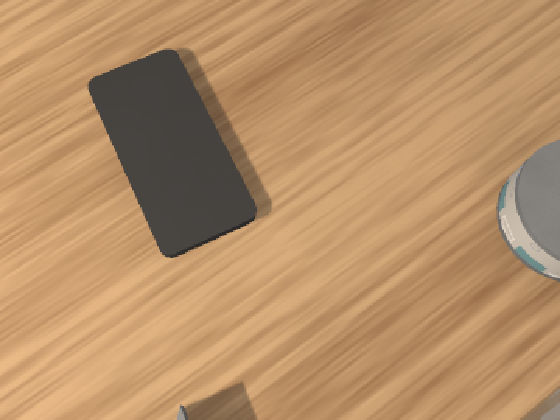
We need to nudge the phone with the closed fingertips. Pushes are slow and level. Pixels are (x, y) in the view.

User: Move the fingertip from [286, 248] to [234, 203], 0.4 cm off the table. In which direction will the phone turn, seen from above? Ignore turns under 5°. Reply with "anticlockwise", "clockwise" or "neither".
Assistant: neither
